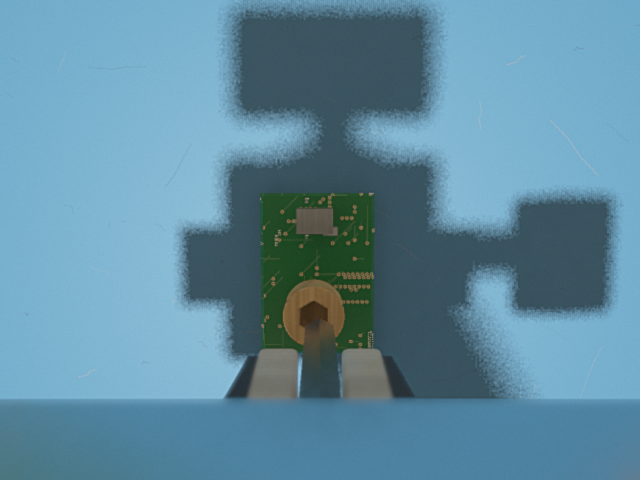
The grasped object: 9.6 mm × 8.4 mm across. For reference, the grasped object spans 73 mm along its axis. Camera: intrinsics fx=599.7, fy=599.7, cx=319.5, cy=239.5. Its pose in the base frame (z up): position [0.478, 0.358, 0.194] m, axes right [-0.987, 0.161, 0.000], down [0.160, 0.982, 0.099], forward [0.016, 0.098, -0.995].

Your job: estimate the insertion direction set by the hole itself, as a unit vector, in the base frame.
[0.00, 0.00, -1.00]
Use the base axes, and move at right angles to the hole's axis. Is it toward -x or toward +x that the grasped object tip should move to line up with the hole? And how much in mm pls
+x, 1.1 mm
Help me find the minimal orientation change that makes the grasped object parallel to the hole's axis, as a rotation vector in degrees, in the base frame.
[0, 0, 0]
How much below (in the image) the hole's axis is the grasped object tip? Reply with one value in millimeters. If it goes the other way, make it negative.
+4.2
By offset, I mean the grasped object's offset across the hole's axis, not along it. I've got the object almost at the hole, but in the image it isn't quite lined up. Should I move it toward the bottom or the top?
top
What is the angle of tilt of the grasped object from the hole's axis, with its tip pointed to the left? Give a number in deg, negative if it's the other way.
0
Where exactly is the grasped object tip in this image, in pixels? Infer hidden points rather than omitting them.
x=319, y=333
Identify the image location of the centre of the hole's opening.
x=313, y=317
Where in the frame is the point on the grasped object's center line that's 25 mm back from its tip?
x=319, y=358
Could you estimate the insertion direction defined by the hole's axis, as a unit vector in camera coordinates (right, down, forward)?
[0.00, -0.10, 1.00]
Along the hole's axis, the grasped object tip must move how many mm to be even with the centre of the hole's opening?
Unclear from nearly end-on: probably 0 to 19 mm. A look from the side would settle it.
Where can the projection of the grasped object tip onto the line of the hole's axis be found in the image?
x=313, y=319
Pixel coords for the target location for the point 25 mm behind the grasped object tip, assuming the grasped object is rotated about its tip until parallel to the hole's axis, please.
x=319, y=358
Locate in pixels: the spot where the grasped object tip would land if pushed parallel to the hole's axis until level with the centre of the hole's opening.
x=319, y=330
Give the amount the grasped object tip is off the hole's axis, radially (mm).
4.6 mm
